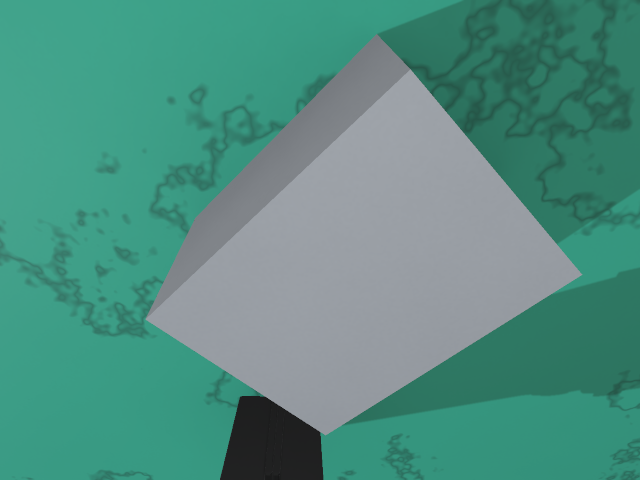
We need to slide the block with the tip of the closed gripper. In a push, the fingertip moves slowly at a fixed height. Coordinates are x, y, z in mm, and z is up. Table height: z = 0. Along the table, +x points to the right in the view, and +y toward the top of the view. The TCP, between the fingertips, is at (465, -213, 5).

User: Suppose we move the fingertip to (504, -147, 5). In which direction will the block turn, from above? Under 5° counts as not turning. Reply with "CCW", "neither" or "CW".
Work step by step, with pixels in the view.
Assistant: The push goes from (280, 421) to (439, 228).
In the view, it goes mostly up.
The center of mass is at (350, 240). Projected to the push's height, it's at (346, 210).
The push's line passes right of the center of mass.
Pushing up, right of the center of mass, turns it counterclockwise.
Answer: CCW

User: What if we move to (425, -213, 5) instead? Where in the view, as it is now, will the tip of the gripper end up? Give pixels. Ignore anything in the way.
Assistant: (144, 421)
